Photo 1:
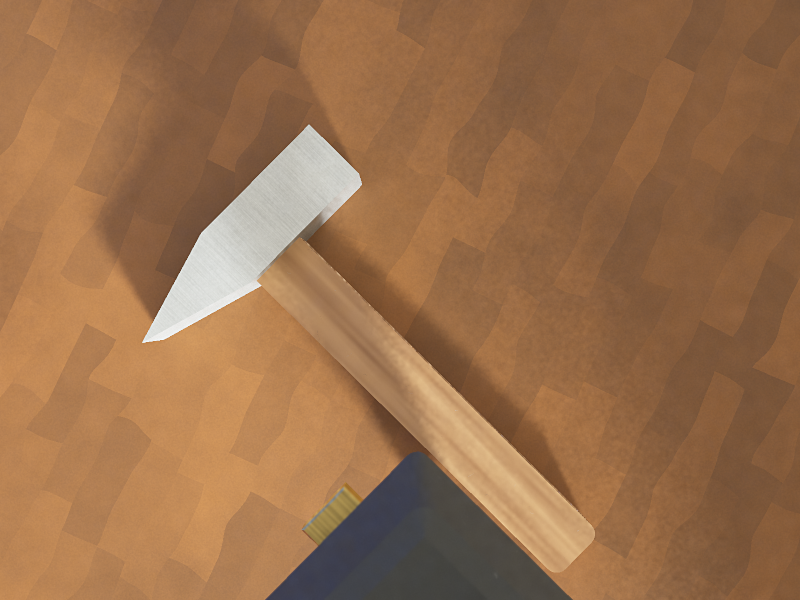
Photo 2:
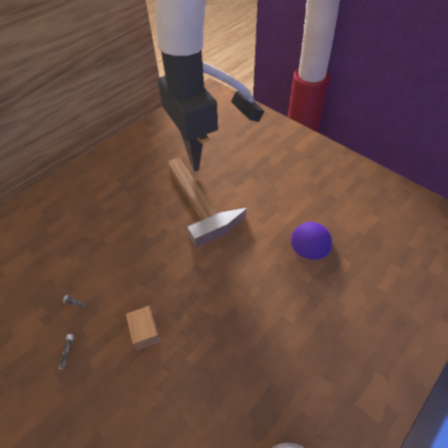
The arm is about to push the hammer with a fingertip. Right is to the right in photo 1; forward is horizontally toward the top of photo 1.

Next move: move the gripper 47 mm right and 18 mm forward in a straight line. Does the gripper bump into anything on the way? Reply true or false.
true
